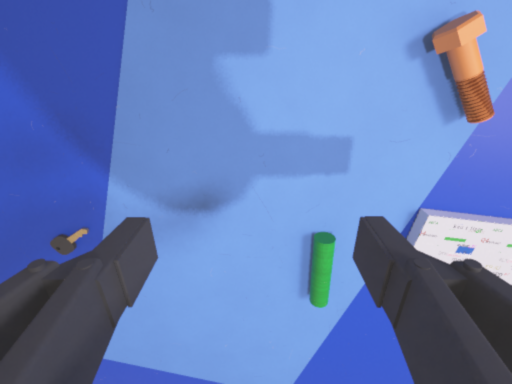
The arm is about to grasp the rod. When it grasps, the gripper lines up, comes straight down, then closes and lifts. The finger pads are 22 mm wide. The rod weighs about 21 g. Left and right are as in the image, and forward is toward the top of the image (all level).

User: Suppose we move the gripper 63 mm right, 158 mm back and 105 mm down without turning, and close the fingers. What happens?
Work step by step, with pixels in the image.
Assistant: Open fingertips: (273, 301) and (356, 301)
Their height above the table: 6 mm
Way in: clear.
The fingers overlap it by 13 mm from their tips.
Width at the pads: 19 mm
Once gripped, the pads press on it head-on.
Weight: about 21 g
Center of mass: (321, 271), 39 mm horizontally from the middle of where it's gripped
The pads can hold that.
Answer: It's held firmly, and lifts cleanly.
